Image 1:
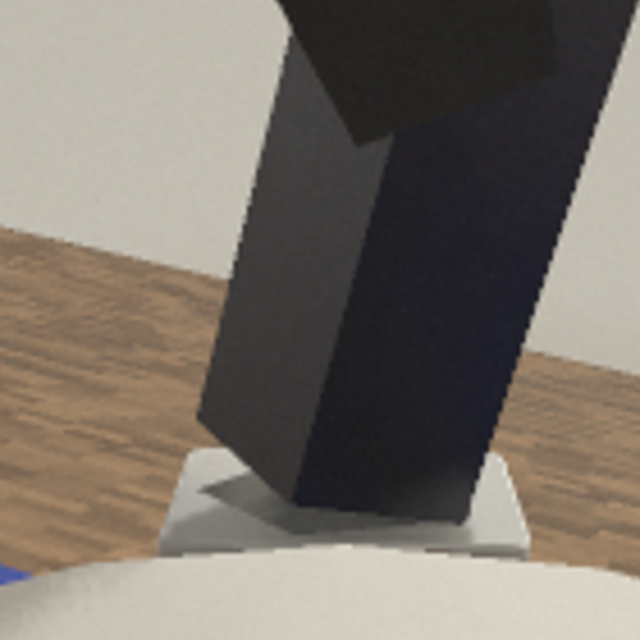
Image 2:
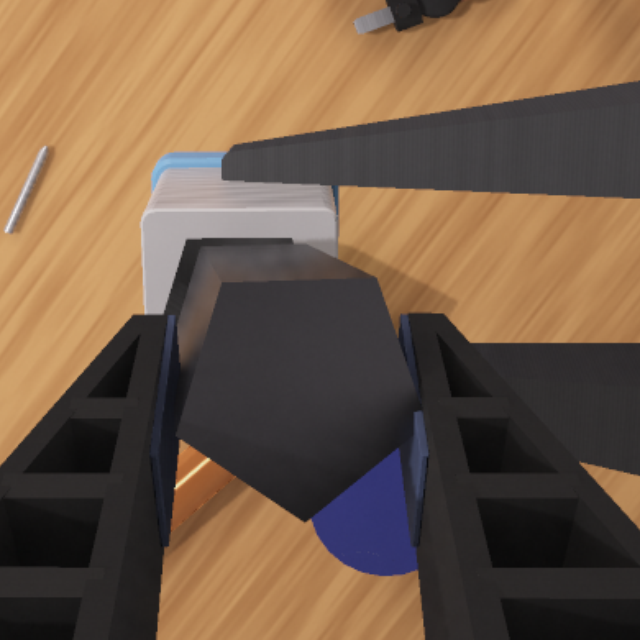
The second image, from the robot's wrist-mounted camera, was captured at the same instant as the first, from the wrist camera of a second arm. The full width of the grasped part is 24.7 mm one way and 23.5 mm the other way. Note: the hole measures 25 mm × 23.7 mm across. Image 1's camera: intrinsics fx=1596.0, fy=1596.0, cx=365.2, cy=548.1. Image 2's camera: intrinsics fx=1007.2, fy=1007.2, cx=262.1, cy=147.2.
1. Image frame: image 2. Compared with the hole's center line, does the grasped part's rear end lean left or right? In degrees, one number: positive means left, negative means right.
-6
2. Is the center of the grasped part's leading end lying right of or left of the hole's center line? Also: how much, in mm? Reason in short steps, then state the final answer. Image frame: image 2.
Tip at (254, 317), hole at (240, 306)
Gap along the axis ≈ 3.7 mm
Pushed straight in, it lands at (255, 307)
Its miss has a component of 15.1 px right
Scale that way ≈ 6.73 px/mm
Offset = 15.1 / 6.73 = 2.2 mm
Answer: right, 2.2 mm
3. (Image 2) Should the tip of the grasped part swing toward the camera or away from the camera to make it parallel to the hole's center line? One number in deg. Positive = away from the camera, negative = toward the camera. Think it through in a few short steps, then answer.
Tip at (254, 317)
30 mm back along its center line: (279, 354)
If it were straight, that would be at (248, 418)
The difference has a component of 62.2 px toward the camera
At about 7.93 px/mm, that's 62.2 / 7.93 = 7.8 mm
Its rear end leans asin(7.8 / 30) = 15° that way, so its tip points away from the camera
Answer: -15
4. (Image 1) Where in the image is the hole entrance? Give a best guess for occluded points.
(345, 491)
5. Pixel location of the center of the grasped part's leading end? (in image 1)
(342, 457)
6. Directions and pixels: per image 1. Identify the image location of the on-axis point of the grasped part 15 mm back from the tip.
(390, 295)
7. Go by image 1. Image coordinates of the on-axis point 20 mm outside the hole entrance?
(347, 263)
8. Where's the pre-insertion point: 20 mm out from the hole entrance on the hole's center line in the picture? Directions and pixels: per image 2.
(234, 365)
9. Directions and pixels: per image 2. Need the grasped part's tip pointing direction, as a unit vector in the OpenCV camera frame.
[-0.10, 0.03, 0.99]
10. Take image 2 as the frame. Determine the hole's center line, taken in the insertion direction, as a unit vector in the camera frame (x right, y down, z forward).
[0.02, -0.23, 0.97]
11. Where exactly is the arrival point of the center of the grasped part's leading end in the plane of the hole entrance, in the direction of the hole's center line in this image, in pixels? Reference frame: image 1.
(342, 498)
